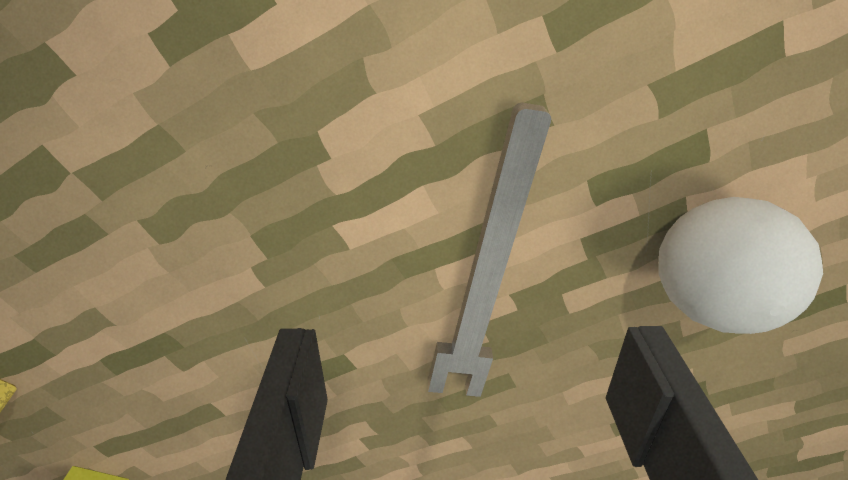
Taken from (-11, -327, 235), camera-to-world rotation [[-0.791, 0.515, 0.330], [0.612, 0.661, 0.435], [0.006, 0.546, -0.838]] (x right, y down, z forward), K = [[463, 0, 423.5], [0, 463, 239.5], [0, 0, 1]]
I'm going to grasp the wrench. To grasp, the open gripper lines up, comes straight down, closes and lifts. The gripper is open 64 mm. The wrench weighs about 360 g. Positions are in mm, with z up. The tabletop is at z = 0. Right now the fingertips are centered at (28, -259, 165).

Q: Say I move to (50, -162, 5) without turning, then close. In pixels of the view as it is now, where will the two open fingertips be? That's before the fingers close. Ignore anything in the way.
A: (455, 264) and (559, 264)

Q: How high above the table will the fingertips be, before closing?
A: 5 mm

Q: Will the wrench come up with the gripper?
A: Yes

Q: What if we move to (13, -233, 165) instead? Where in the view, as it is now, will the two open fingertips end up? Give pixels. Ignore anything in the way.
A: (448, 397) and (724, 395)

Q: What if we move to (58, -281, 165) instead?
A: (153, 367) and (447, 365)

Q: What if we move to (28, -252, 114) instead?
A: (367, 252) and (568, 251)

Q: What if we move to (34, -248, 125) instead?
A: (357, 288) and (566, 287)

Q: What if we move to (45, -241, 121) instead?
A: (349, 313) and (545, 312)

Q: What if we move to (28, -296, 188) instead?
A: (112, 350) and (561, 347)

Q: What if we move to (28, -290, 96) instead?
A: (293, 142) and (495, 141)

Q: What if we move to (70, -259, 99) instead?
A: (274, 273) and (448, 272)
